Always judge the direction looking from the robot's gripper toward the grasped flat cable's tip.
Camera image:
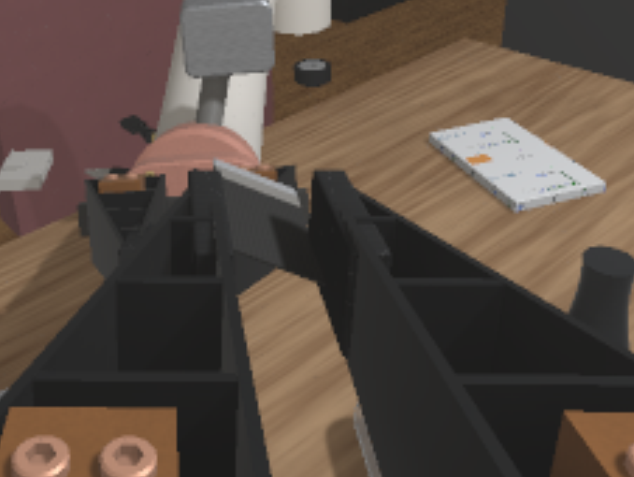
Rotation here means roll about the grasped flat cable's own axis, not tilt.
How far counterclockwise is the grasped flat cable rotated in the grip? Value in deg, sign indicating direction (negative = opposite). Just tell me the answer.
-22

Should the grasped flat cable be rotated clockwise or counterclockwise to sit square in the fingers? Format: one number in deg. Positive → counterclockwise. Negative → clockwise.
22
